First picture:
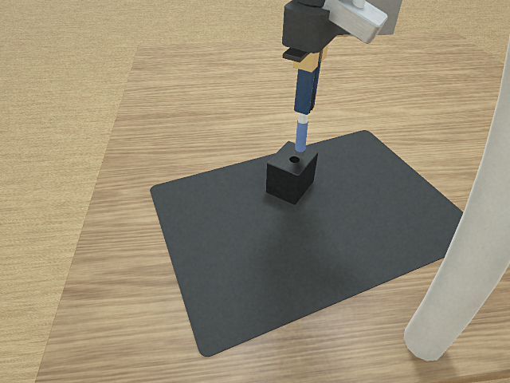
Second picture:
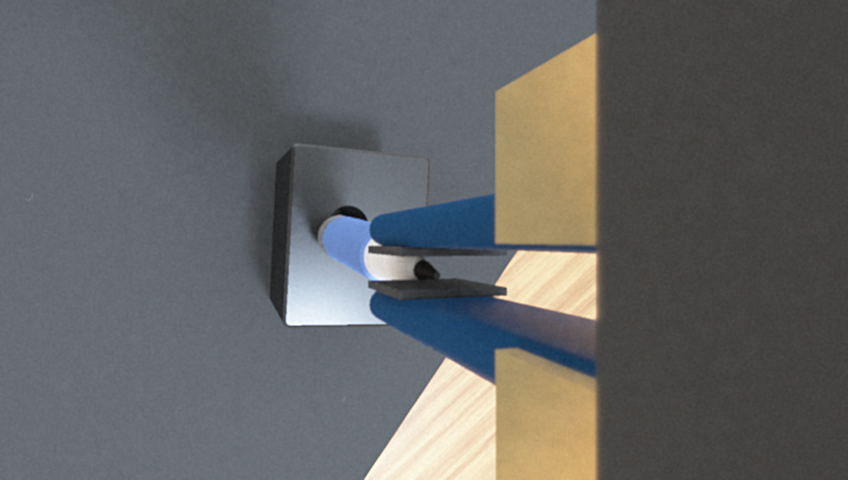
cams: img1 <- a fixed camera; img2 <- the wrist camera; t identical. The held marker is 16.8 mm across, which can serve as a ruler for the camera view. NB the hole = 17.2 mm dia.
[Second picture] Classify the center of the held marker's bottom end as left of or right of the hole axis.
Left

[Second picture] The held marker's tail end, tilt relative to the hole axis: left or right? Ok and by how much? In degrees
2° right

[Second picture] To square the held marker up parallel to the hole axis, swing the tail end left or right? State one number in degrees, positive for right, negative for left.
-2

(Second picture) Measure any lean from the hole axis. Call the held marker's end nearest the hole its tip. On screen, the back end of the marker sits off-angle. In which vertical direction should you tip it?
Up

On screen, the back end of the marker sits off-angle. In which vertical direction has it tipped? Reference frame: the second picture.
Down

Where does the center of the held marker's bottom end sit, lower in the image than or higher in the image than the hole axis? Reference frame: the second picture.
Lower

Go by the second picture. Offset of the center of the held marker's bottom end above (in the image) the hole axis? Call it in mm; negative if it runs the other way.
-3.9
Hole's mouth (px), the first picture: [294, 159]
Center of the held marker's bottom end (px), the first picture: [299, 154]
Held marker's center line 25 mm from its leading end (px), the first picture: [300, 140]
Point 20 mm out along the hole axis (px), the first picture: [295, 149]
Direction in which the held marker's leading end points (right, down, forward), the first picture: [0.00, 0.77, 0.64]
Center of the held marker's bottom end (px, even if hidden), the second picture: [338, 236]
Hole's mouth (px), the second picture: [348, 226]
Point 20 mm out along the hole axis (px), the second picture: [359, 227]
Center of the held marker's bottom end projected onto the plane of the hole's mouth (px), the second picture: [333, 235]
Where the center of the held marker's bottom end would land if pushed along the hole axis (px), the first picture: [298, 159]
